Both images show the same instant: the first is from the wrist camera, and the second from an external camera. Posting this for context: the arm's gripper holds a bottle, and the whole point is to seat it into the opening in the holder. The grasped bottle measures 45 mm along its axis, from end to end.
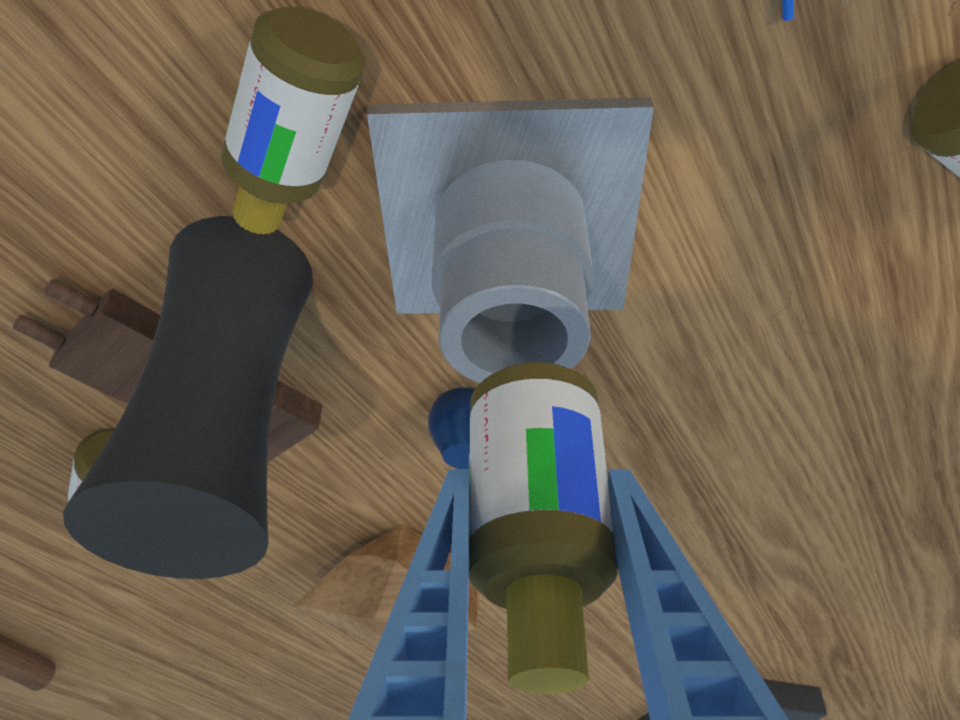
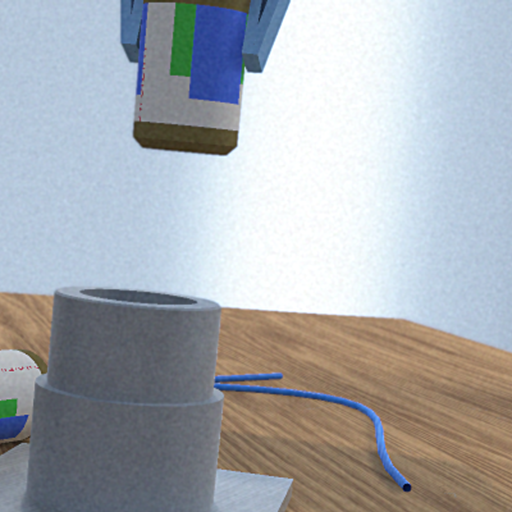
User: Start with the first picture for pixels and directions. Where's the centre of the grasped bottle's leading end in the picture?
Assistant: (533, 393)
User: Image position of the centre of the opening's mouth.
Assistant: (514, 341)
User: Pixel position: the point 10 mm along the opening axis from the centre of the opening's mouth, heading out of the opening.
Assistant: (515, 380)
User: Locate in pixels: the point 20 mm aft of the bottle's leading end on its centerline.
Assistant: (539, 503)
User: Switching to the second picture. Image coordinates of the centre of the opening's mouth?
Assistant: (138, 296)
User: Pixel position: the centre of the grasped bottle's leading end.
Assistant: (184, 152)
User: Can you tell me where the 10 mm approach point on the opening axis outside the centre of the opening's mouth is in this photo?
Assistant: (143, 241)
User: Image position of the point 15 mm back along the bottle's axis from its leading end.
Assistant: (191, 73)
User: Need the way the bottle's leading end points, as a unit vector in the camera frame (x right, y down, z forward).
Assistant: [-0.09, 0.99, 0.13]
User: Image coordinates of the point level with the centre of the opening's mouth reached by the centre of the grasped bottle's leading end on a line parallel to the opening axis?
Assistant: (171, 291)
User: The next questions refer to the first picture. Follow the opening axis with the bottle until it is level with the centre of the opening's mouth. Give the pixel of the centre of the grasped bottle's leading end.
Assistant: (527, 278)
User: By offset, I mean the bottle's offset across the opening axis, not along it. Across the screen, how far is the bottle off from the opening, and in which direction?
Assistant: 3.0 mm to the right
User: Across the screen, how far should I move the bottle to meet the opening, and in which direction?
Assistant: 3.0 mm to the left
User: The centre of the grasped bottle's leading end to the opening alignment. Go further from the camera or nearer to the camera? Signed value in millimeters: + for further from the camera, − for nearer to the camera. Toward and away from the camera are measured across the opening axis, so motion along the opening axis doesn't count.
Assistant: 17.0
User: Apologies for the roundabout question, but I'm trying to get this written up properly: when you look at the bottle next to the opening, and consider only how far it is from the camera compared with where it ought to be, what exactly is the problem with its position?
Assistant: It's too close to the camera
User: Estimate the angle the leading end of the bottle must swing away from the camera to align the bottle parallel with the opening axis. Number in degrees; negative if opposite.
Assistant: 2
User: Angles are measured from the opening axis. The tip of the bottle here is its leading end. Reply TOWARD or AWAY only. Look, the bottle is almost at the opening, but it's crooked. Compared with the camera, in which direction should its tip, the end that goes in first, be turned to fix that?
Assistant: AWAY
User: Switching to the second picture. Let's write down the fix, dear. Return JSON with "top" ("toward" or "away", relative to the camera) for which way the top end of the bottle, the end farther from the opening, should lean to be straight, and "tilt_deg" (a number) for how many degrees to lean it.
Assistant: {"top": "away", "tilt_deg": 2}
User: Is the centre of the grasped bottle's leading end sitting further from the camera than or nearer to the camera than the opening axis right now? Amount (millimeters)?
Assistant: 16.2 mm further
